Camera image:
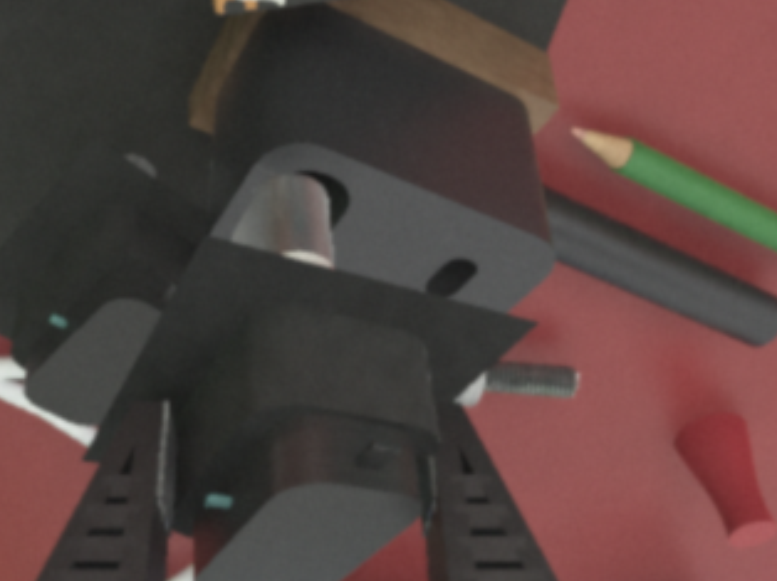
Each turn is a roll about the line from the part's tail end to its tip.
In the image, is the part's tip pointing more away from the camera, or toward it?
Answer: away

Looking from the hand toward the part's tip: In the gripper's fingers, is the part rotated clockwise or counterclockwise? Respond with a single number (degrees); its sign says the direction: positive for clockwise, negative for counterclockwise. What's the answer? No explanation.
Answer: 25

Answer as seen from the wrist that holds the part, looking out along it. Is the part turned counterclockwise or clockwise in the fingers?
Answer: clockwise

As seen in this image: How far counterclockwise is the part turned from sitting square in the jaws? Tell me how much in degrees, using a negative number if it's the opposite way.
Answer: -25

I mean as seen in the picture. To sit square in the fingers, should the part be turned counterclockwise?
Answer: yes
